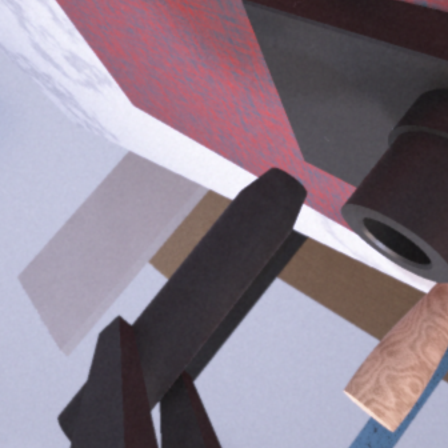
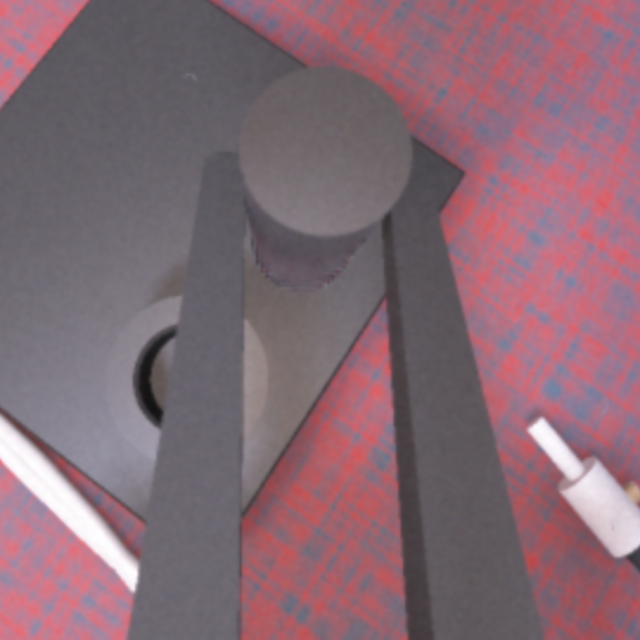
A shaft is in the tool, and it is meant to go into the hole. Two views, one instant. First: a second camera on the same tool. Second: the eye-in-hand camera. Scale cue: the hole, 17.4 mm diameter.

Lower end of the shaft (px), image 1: [288, 181]
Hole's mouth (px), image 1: [393, 243]
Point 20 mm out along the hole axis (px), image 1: [344, 308]
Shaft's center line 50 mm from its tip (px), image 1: [172, 327]
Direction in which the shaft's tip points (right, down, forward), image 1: [0.65, -0.75, 0.15]
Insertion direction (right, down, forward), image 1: [0.66, -0.74, 0.15]
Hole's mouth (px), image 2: [187, 378]
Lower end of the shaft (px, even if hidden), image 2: [299, 247]
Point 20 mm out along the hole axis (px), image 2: [178, 380]
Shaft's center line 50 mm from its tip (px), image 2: [310, 204]
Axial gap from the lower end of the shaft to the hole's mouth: 0 mm
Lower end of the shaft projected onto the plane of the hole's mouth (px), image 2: [299, 247]
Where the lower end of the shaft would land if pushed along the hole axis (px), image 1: [289, 180]
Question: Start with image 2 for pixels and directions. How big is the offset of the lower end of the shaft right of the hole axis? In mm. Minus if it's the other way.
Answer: 20
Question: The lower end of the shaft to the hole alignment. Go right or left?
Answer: Left
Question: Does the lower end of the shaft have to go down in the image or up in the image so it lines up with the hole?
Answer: Down
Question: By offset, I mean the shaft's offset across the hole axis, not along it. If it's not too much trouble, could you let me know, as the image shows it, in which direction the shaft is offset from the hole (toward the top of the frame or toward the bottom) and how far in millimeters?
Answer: Toward the top of the frame, 23 mm
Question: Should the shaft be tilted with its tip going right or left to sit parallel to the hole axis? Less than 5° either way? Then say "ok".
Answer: ok
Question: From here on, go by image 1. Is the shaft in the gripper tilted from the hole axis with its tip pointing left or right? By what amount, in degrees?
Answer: Left, 0.7°
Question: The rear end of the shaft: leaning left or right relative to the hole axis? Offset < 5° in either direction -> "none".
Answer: none
